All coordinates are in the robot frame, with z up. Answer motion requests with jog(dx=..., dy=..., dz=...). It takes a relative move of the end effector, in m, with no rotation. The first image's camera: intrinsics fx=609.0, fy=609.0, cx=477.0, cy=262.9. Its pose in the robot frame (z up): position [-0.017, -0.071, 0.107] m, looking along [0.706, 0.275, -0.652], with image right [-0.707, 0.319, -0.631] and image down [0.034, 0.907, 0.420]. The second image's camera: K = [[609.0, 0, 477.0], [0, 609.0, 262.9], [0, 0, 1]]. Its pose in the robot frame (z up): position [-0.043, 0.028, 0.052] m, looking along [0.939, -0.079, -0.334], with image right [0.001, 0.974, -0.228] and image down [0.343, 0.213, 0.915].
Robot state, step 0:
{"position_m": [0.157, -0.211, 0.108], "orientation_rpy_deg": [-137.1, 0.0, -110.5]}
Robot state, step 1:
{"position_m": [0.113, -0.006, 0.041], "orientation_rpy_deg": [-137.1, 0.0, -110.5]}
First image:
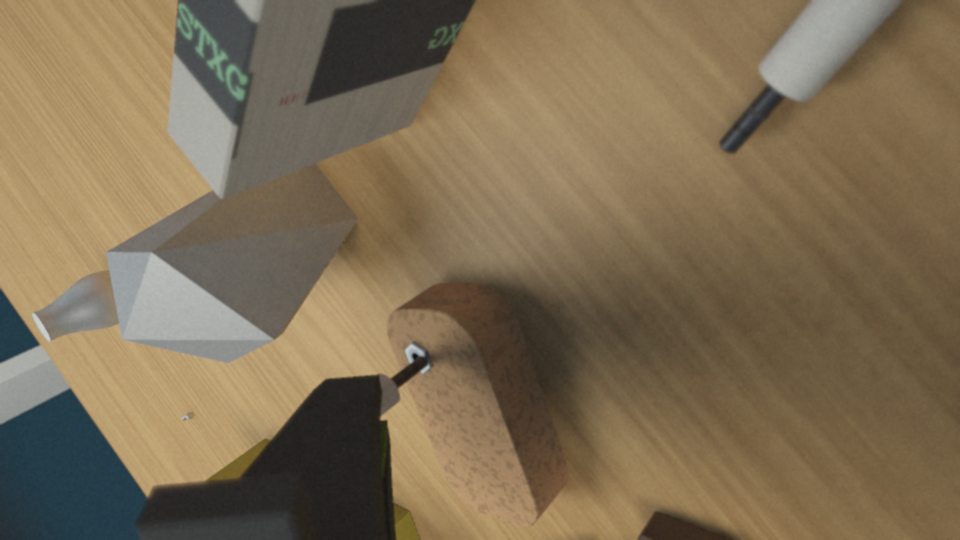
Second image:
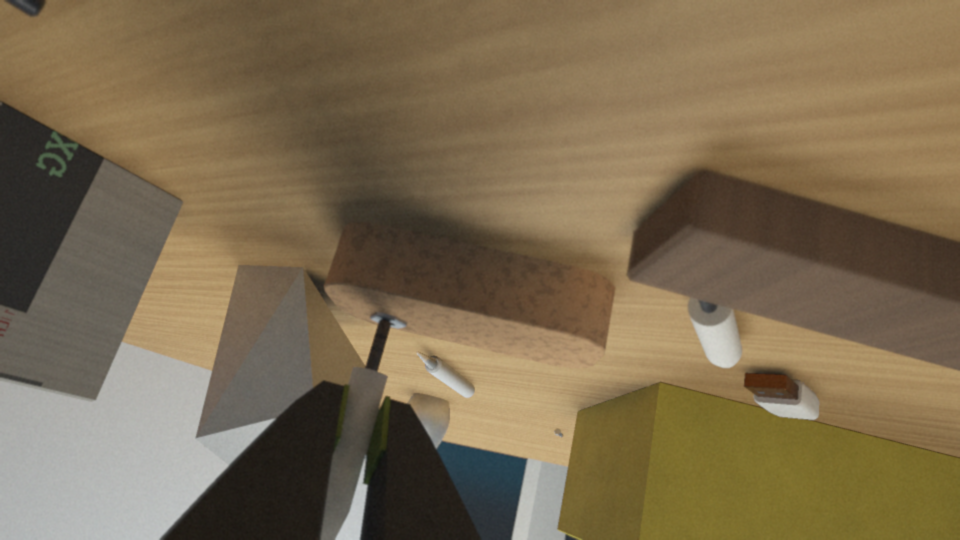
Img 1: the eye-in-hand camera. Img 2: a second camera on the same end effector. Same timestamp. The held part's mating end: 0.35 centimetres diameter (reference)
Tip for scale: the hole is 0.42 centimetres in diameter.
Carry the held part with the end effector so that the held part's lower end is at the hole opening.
jog(dx=0.003, dy=0.000, dz=0.000)
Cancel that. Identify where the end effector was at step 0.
[0.157, -0.211, 0.108]
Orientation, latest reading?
[-137.1, 0.0, -110.5]
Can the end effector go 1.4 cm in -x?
jog(dx=-0.014, dy=0.000, dz=0.000)
